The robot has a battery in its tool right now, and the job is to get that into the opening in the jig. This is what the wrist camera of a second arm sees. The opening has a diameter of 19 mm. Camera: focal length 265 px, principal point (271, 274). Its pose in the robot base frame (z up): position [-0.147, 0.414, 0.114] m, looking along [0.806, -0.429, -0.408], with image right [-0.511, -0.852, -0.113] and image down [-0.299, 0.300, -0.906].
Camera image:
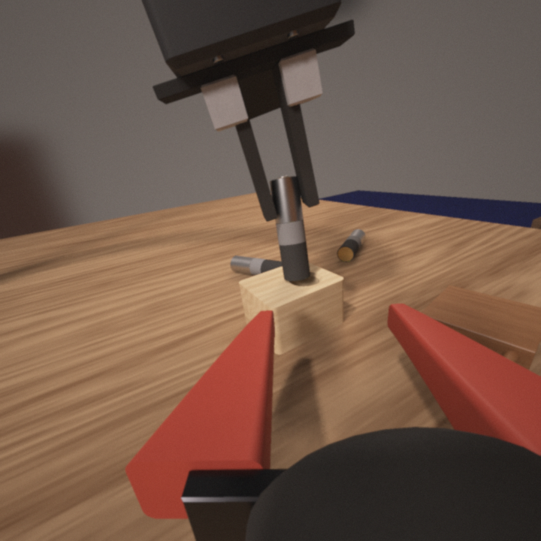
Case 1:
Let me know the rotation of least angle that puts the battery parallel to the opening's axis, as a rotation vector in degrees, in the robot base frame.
[-3, -9, 0]

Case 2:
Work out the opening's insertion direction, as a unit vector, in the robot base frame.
[0.00, 0.00, -1.00]

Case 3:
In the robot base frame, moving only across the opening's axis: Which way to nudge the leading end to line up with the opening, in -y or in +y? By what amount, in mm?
-y, 4 mm

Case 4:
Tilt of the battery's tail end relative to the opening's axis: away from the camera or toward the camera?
Away

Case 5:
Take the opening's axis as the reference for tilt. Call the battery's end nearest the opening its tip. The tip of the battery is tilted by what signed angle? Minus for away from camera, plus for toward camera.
+9°

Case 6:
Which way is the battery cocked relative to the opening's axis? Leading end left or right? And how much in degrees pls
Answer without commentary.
Right, 3°

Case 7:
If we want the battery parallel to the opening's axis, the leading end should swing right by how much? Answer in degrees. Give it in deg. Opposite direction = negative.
-3

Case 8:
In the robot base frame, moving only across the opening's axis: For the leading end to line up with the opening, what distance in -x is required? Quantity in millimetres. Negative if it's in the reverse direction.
3
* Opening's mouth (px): (305, 278)
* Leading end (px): (297, 277)
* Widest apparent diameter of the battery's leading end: 27 px
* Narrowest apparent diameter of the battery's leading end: 7 px
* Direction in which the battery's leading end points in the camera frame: [0.16, 0.96, 0.25]
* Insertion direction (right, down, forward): [0.11, 0.91, 0.41]
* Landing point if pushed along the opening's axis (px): (297, 279)
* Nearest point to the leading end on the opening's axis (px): (305, 276)
